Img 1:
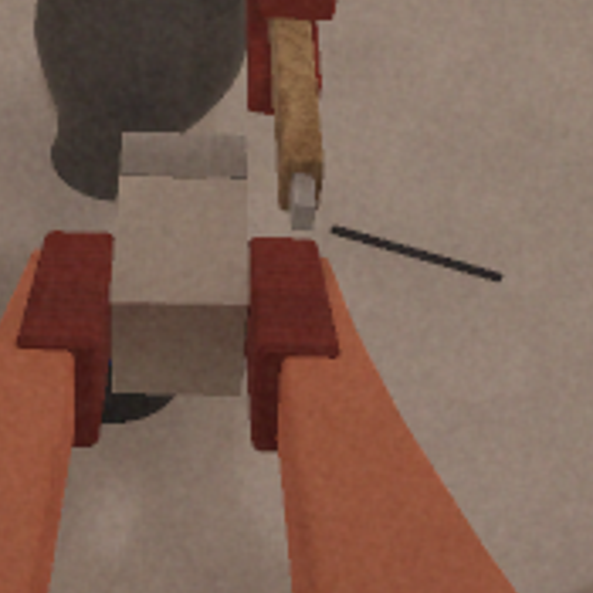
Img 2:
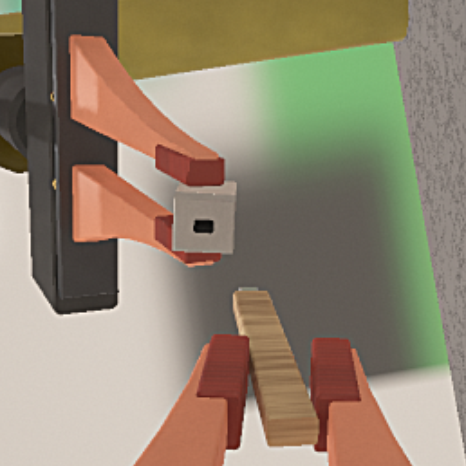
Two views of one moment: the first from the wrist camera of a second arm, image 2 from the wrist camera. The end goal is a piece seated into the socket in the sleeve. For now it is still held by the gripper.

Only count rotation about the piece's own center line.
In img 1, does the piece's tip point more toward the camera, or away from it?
Toward
